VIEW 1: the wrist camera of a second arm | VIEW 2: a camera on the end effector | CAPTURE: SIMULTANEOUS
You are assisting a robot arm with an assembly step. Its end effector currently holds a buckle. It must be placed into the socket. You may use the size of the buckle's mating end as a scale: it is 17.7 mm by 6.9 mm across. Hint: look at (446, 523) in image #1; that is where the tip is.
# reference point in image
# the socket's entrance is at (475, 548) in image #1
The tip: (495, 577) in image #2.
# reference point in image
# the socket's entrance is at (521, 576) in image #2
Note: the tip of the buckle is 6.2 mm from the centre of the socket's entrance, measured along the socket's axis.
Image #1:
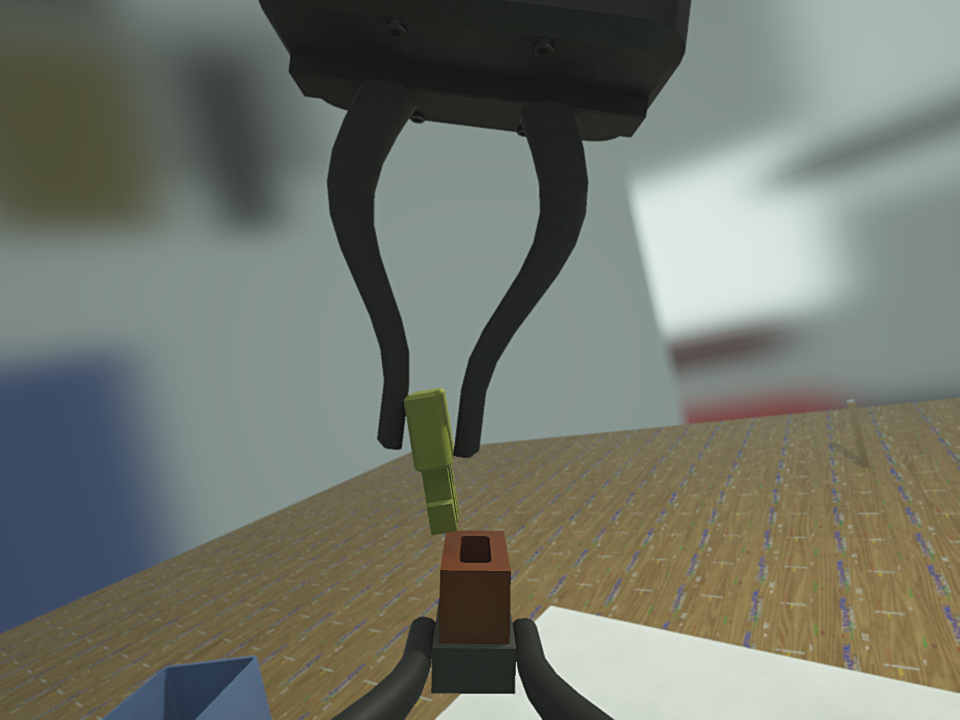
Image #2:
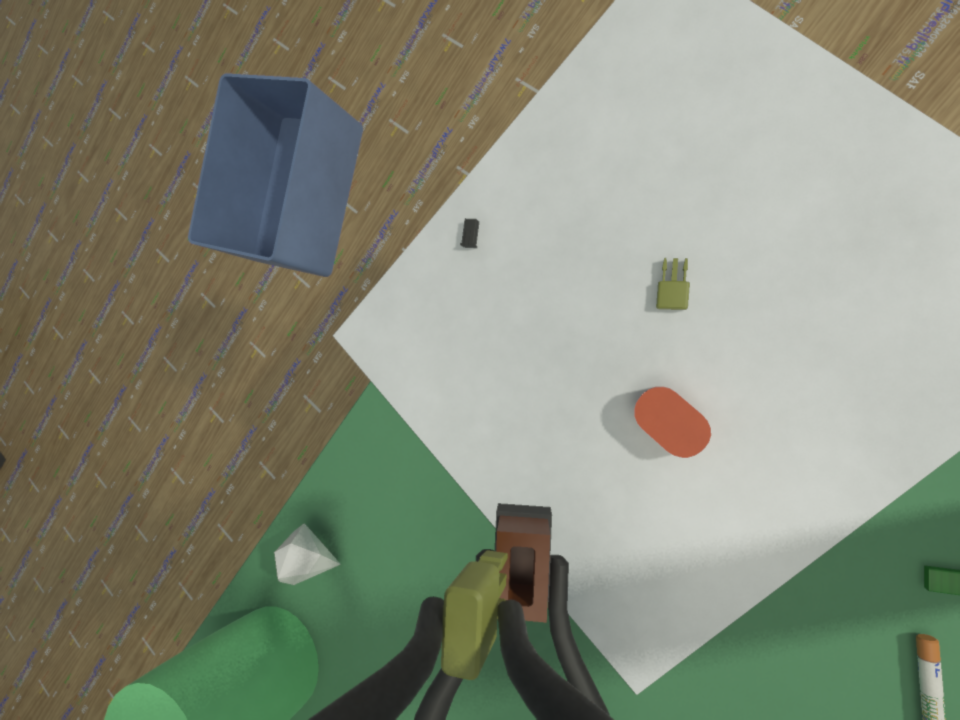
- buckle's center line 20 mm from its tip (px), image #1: (434, 451)
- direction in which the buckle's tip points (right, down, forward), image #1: [0.16, 0.99, 0.00]
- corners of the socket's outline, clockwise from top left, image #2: (510, 545), (535, 547), (533, 607), (507, 604)
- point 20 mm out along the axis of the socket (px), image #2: (521, 605)
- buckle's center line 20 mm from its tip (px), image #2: (478, 604)
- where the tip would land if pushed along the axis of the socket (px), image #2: (496, 569)
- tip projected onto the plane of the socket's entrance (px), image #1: (445, 545)

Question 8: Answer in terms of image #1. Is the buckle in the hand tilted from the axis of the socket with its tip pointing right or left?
right

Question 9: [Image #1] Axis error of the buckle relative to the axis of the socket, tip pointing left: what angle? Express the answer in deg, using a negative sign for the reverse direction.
-10

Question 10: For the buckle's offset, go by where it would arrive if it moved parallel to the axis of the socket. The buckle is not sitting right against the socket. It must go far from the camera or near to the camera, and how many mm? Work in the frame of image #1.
Near to the camera, by 1.7 mm.

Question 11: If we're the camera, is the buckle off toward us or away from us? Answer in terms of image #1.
away from us
